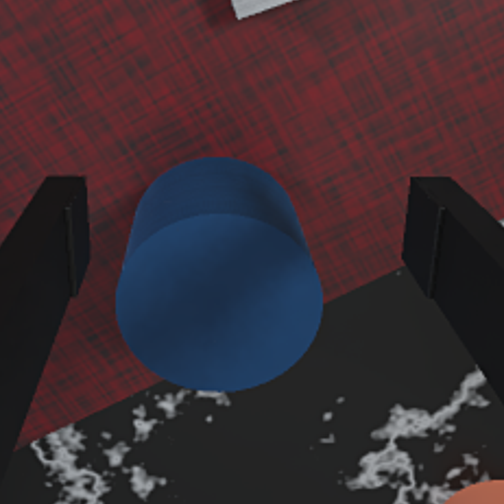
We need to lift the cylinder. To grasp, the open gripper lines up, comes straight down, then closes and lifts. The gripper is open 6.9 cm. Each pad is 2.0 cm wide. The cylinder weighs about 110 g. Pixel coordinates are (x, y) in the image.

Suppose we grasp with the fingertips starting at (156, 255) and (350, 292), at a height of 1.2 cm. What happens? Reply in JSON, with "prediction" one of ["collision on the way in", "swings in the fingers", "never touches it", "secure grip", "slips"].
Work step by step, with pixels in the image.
Way in: a finger hits the cylinder at (139, 336).
Answer: {"prediction": "collision on the way in"}
